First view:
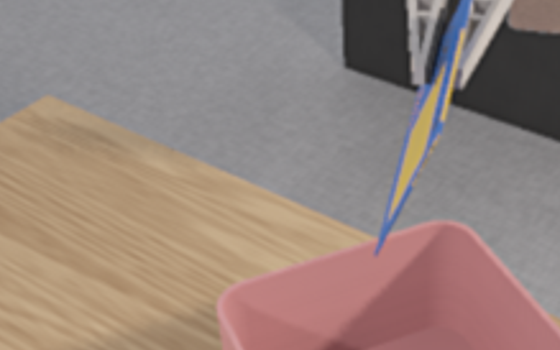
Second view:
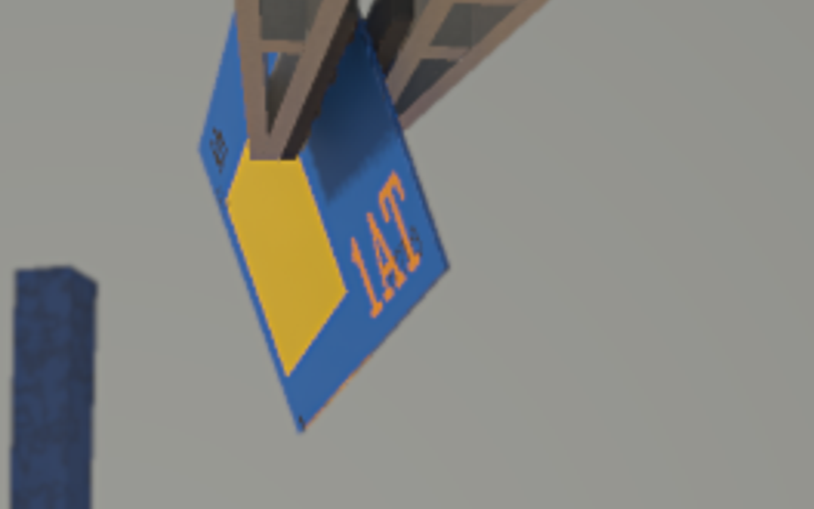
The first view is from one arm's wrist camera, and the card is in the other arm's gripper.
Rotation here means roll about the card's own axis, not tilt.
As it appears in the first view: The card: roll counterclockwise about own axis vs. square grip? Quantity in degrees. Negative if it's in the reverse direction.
-21.1
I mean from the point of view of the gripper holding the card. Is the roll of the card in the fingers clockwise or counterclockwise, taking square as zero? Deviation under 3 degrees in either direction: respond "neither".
Counterclockwise
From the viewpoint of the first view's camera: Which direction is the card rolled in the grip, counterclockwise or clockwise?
Clockwise
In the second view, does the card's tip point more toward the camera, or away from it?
Away
